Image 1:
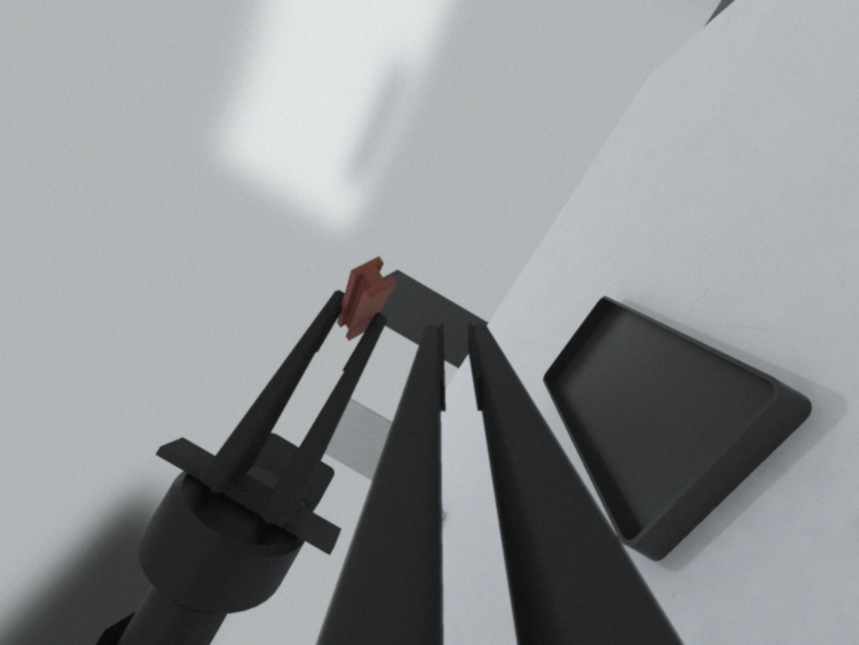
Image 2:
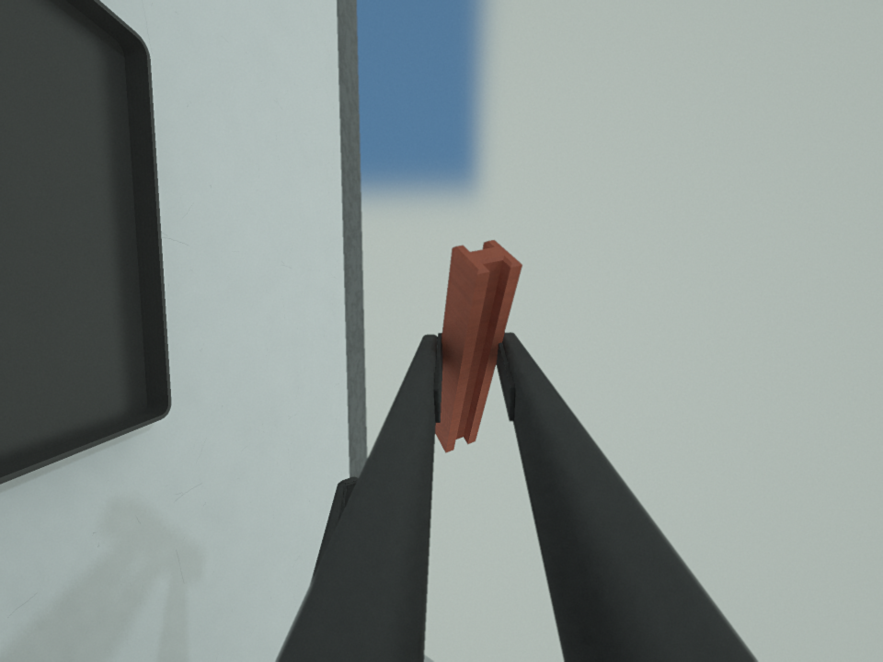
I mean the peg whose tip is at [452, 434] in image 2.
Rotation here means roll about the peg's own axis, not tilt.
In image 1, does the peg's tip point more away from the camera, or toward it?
toward

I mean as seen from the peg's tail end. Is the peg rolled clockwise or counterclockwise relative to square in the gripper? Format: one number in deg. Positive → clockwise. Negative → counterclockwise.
-26

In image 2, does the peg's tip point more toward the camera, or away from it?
away

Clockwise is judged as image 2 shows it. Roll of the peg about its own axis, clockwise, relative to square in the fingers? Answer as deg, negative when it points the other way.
-26
